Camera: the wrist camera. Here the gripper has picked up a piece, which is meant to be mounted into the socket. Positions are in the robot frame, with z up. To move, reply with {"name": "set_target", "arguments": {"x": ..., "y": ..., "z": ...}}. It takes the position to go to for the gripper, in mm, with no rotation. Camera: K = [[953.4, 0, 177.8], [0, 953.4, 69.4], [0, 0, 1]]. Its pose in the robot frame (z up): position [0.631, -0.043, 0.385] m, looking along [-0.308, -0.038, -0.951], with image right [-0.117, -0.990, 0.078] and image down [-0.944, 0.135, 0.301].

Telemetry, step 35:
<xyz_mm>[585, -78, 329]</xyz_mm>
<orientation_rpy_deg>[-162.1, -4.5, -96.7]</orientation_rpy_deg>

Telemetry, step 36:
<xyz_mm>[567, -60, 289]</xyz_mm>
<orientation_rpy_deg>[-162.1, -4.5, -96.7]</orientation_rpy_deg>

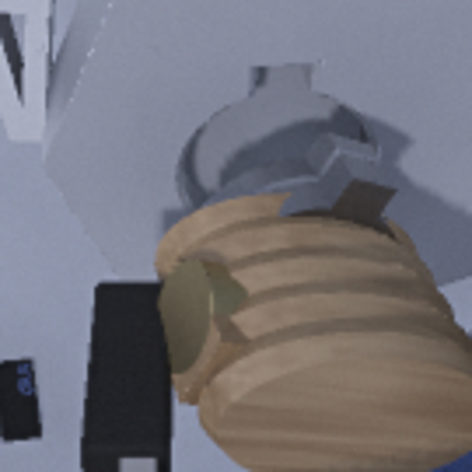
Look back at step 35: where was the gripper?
[585, -78, 329]
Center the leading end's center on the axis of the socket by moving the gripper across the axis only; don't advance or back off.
{"name": "set_target", "arguments": {"x": 568, "y": -62, "z": 289}}
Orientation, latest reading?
[-162.1, -4.5, -96.7]
